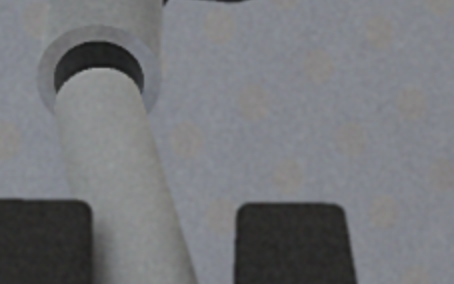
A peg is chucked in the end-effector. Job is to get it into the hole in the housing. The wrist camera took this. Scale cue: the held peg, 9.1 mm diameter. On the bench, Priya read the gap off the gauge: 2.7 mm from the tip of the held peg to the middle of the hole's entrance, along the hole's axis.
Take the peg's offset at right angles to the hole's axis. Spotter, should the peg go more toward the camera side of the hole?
Yes

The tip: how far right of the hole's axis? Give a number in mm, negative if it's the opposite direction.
0.2

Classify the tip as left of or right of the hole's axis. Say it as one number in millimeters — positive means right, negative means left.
0.2

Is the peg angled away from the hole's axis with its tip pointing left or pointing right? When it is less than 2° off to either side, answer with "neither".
Left

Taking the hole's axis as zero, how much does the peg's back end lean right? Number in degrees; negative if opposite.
10

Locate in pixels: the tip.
[98, 106]

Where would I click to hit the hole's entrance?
[98, 80]

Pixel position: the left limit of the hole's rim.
[53, 76]

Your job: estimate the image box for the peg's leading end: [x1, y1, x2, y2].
[54, 67, 141, 144]

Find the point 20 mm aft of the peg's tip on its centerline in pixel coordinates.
[125, 212]

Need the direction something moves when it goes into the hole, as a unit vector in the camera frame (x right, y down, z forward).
[-0.01, -0.47, 0.88]

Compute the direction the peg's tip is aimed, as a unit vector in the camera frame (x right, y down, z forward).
[-0.18, -0.47, 0.87]

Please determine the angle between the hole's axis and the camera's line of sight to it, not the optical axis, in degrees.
29

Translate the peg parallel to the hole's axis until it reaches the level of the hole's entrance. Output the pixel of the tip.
[99, 93]

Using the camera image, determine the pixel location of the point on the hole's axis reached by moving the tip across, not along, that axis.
[97, 93]

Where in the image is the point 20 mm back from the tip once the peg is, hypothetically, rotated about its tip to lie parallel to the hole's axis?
[88, 214]
